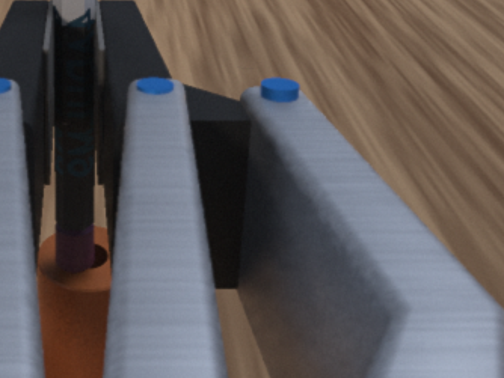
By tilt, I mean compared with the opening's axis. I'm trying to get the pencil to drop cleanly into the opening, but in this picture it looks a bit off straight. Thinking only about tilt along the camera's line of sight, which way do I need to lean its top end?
Toward the camera
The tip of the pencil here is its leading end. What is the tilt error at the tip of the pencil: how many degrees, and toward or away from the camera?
6° toward the camera
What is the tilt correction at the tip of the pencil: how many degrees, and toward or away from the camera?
6° away from the camera
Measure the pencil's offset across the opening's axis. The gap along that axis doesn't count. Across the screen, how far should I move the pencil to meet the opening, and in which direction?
3 mm to the right
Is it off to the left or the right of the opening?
left
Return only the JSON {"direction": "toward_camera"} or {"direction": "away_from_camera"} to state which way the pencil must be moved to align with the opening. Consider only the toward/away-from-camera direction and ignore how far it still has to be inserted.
{"direction": "away_from_camera"}
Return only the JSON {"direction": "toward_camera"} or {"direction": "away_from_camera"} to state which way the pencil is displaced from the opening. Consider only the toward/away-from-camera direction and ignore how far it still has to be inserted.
{"direction": "toward_camera"}
